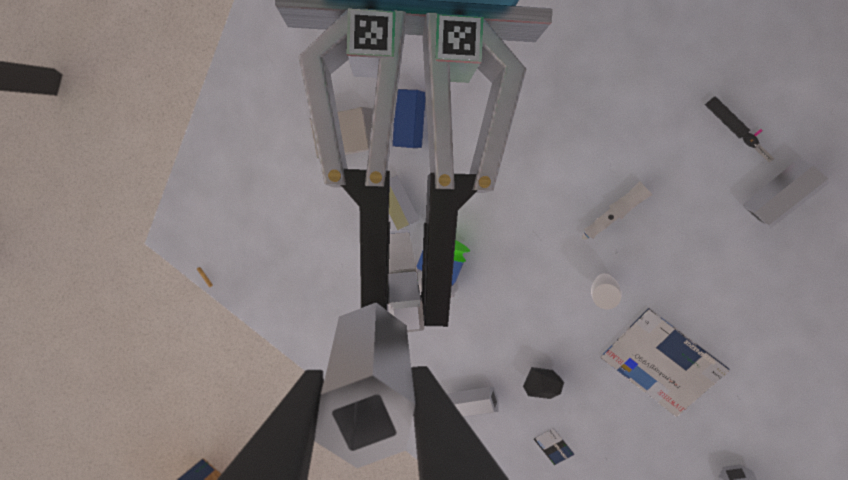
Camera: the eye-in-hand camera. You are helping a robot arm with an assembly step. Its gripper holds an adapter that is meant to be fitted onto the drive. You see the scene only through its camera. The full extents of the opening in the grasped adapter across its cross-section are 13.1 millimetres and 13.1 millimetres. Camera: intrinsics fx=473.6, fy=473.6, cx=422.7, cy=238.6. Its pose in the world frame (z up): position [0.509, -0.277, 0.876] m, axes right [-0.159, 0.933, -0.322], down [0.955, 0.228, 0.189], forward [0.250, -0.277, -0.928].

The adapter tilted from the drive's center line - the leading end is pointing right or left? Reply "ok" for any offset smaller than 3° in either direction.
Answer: ok
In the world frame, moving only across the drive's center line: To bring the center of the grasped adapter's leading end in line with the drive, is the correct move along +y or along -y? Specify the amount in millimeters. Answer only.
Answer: 11.7 mm +y
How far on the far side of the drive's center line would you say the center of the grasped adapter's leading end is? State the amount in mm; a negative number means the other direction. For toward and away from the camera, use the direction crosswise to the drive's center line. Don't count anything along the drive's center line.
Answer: 2.0
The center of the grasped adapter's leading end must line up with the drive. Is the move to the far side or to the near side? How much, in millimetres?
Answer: 2.0 mm to the near side
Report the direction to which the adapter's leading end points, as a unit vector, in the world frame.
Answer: [0.01, -0.40, -0.92]
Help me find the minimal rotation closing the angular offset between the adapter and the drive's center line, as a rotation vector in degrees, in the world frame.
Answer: [0, 0, 0]
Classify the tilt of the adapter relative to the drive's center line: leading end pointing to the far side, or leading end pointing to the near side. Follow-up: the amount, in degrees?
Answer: 0°
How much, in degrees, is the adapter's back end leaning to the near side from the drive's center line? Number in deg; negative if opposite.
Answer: 0
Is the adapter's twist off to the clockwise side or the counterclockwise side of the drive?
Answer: counterclockwise
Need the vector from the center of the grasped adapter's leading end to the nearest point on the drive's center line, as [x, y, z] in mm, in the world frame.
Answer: [-4.0, 11.7, -5.1]
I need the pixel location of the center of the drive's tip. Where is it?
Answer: (406, 319)
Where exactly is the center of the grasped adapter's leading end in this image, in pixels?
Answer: (370, 338)
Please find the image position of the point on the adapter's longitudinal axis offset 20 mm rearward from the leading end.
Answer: (368, 367)
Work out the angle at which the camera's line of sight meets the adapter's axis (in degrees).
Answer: 26
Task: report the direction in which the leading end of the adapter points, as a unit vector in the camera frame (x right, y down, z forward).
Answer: [-0.08, -0.25, 0.96]
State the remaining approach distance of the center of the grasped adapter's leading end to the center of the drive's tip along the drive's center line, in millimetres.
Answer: 10.9 mm
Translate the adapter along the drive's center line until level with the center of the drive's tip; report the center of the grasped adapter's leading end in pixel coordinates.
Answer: (371, 325)
